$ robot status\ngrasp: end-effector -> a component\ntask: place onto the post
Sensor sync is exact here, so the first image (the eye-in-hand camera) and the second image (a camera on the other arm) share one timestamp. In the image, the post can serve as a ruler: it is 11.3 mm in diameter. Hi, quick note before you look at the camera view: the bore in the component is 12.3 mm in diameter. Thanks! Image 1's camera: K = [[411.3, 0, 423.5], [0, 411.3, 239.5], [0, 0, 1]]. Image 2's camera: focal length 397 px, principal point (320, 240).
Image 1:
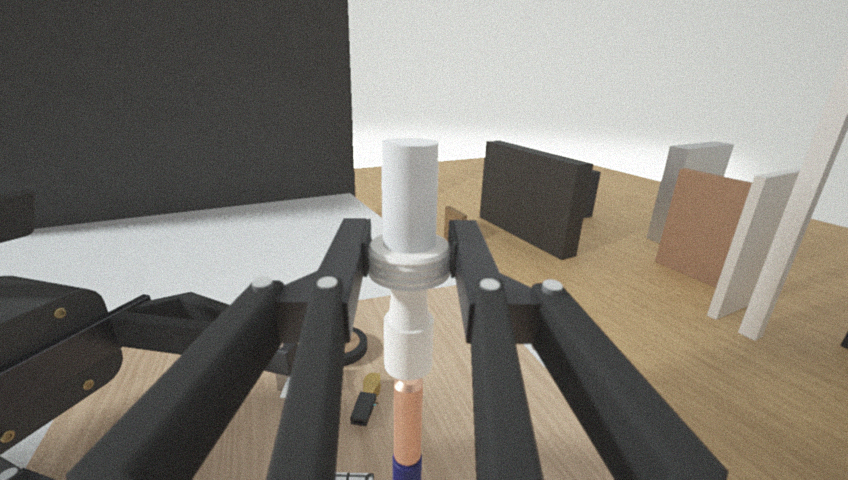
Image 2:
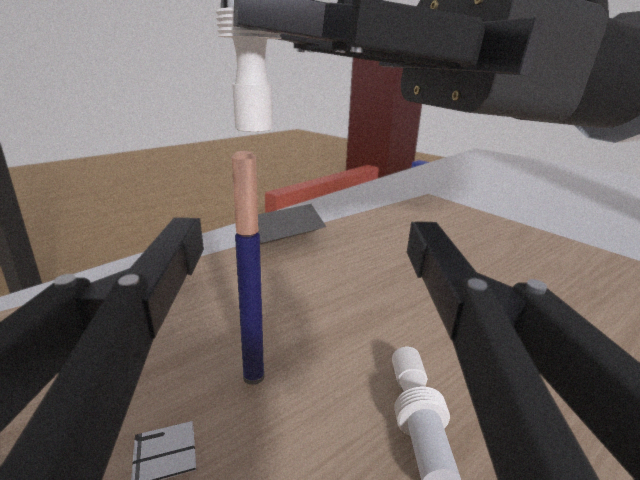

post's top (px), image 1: (408, 378)
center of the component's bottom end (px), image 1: (408, 364)
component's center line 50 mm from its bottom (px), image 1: (409, 236)
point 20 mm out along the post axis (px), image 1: (409, 335)
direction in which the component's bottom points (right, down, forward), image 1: [-0.02, 0.93, 0.37]
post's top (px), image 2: (243, 152)
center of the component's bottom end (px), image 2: (254, 128)
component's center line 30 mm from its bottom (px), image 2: (250, 57)
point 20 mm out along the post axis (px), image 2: (241, 108)
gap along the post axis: 10.9 mm
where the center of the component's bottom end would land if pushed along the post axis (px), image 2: (255, 152)
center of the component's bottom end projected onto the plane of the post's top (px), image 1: (408, 388)

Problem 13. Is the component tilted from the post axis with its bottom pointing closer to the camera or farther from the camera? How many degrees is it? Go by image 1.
closer, 1°

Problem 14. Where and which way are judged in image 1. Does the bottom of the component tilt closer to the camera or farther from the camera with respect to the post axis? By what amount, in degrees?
closer, 1°

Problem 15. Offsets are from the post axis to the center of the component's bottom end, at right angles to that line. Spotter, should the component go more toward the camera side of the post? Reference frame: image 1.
No

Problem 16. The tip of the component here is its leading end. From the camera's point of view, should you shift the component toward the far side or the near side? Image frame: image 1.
The far side

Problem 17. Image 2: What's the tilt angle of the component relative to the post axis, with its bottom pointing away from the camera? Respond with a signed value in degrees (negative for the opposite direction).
0

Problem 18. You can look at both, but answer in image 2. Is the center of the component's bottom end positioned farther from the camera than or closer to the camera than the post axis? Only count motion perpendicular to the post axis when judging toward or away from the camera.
farther
